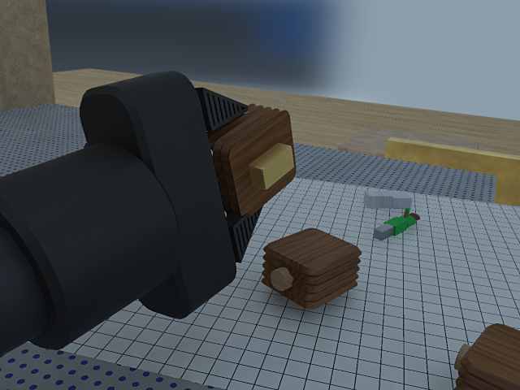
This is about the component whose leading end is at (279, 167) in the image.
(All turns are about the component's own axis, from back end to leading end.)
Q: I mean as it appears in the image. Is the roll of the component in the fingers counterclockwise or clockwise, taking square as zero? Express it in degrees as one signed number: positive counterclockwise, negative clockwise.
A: +10

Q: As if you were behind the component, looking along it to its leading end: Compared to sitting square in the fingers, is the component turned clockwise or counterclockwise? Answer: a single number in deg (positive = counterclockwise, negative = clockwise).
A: -10

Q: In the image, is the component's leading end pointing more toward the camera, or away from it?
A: Toward

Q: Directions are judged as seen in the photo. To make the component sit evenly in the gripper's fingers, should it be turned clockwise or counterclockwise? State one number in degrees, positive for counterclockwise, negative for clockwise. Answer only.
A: -10
